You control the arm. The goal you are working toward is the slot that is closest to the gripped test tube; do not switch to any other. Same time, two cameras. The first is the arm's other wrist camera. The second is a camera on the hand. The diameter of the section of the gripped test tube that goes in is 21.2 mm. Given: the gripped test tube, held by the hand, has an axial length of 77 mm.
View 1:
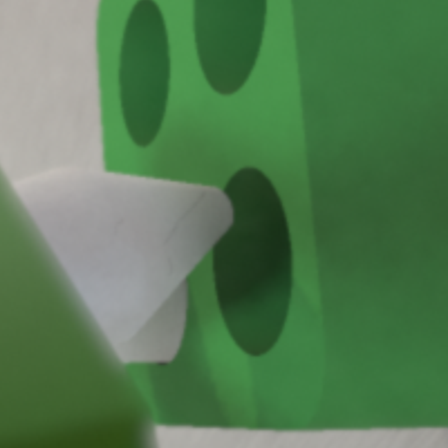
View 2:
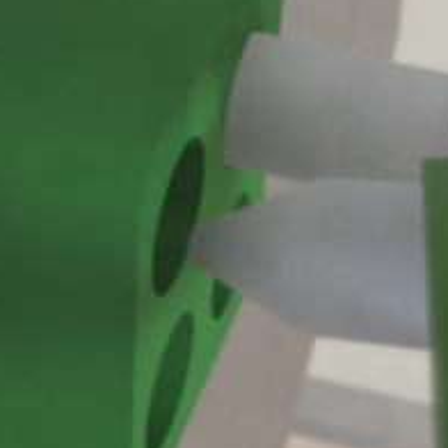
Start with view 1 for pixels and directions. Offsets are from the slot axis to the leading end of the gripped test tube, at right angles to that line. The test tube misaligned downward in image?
No

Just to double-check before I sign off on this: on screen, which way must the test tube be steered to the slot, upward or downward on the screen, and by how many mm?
Downward, 6.2 mm

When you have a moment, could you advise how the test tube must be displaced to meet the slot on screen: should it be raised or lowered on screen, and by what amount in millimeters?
Lowered, 6.2 mm

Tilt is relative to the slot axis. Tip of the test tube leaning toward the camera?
No

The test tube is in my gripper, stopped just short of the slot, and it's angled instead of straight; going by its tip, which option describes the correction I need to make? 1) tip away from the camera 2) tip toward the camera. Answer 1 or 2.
2

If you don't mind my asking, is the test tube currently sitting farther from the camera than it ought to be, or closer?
farther

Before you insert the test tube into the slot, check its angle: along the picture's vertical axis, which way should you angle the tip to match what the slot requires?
Down

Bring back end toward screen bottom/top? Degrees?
Toward screen top, 17°

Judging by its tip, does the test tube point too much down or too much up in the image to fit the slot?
up
